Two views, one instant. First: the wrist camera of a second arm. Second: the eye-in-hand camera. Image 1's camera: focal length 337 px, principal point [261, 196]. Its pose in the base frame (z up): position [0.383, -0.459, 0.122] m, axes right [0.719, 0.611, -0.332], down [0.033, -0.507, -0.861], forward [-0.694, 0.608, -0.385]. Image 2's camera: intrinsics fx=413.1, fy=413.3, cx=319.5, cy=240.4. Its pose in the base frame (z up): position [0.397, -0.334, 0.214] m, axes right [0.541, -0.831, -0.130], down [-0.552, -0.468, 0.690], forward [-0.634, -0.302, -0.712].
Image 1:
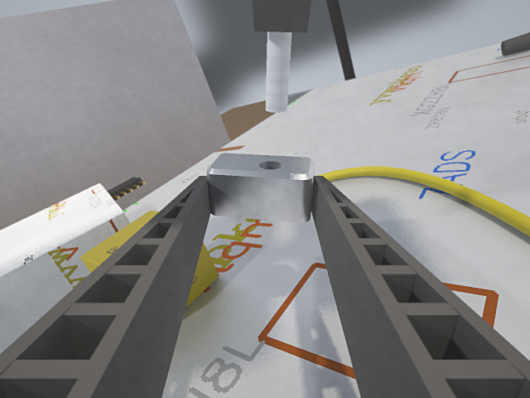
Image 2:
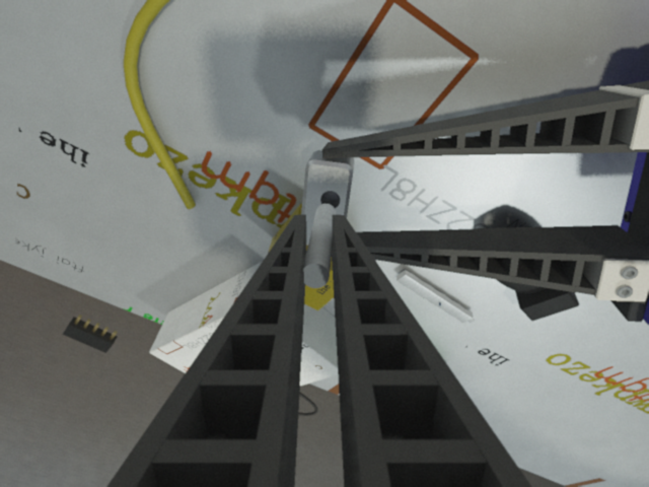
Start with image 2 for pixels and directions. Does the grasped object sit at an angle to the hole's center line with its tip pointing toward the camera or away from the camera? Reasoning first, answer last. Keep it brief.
If it were straight, the grasped object would be seen about 22° from end-on
It's seen about 19° from end-on
Its back end leans 22 - 19 = 3° toward the camera, so its tip points away from the camera
=> away

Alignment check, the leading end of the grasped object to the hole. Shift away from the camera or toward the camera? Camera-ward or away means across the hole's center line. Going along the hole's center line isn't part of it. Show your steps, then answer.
Image 2: tip at [325, 213], hole at [330, 200]
Image 1: tip at [276, 109], hole at [270, 165]
Let g be the gap along the axis, d the offset away from image 2's camera, and s the offset to the right in image 2
s ≈ -0.4 mm
In image 2 it looks 4.8 mm out along the axis: 0.34 g + 0.94 d = 4.8
In image 1 it looks 17.9 mm out along the axis: 0.93 g + 0.1 d - 0.36 s = 17.9
Solving: g = 19.3 mm, d = -1.9 mm
=> away
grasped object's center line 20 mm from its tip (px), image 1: [279, 41]
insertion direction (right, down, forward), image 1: [0.01, 0.89, 0.46]
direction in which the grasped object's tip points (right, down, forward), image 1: [-0.02, 0.87, 0.50]
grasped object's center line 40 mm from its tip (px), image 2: [317, 262]
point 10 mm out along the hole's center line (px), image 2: [328, 208]
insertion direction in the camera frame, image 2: [0.11, -0.42, 0.90]
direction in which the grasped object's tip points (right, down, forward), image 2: [0.07, -0.39, 0.92]
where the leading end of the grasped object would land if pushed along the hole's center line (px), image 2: [330, 195]
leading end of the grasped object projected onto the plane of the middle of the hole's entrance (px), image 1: [275, 165]

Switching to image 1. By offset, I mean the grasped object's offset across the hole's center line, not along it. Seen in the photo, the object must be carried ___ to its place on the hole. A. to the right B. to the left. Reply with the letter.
B

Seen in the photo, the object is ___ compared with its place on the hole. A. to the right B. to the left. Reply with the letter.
A

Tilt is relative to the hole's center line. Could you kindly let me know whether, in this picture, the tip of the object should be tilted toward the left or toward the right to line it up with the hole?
The tip should be tilted toward the right.

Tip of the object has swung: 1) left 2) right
1
